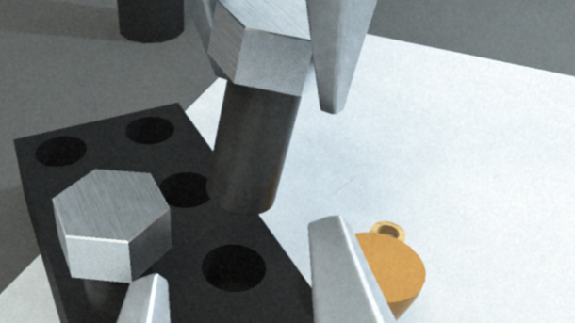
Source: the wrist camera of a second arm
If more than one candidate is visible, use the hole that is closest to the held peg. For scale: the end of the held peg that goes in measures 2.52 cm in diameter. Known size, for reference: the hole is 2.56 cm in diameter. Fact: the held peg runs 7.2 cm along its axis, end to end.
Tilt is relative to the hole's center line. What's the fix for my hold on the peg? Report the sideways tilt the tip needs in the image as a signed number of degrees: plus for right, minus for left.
9°
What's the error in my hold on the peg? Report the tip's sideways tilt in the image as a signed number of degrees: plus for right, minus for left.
-9°
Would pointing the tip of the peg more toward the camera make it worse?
Yes
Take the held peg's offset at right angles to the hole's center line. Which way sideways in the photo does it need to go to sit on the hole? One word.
left
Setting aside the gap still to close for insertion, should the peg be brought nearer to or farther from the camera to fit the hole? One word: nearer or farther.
farther
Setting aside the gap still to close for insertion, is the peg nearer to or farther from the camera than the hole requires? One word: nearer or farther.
nearer
